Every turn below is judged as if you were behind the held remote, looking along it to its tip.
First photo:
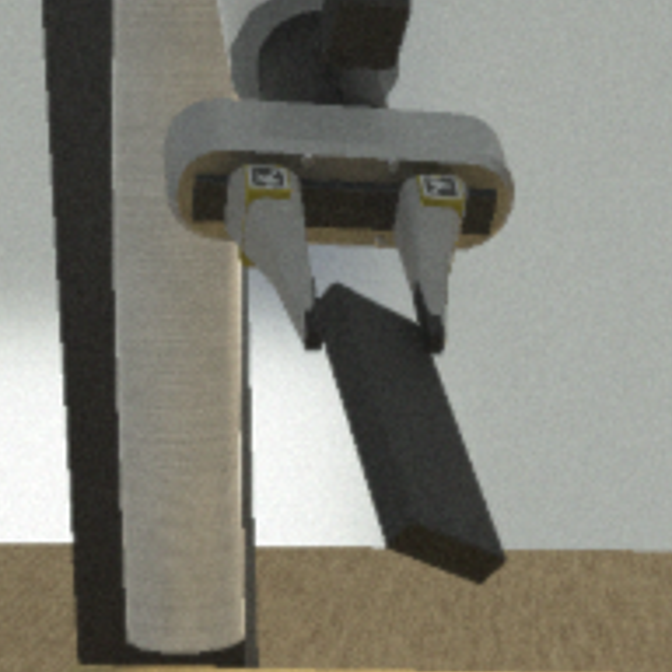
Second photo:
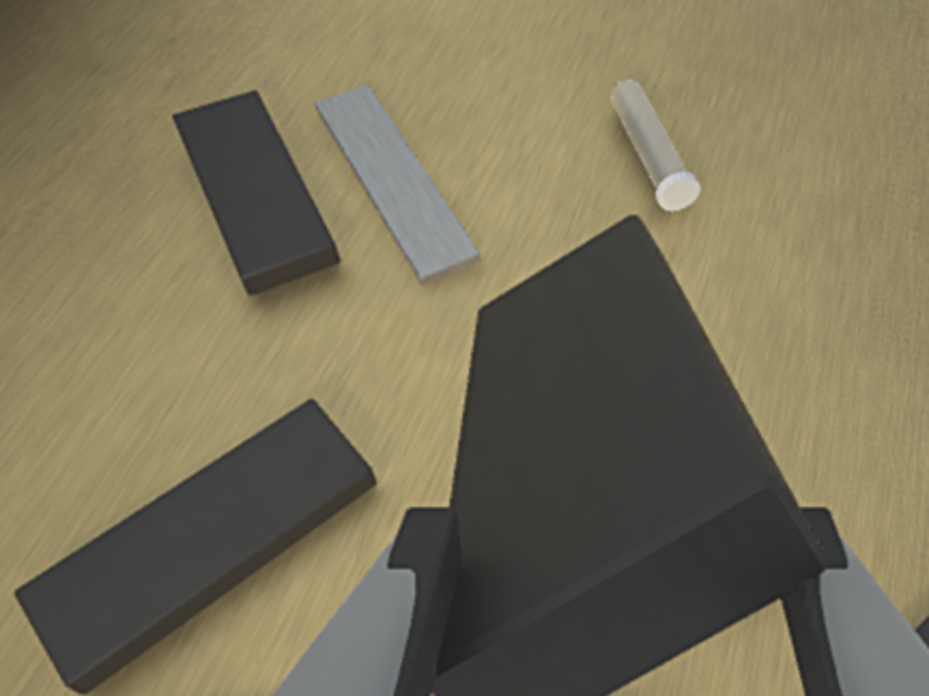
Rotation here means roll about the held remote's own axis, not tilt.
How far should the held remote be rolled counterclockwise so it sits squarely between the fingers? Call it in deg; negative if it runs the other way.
-31
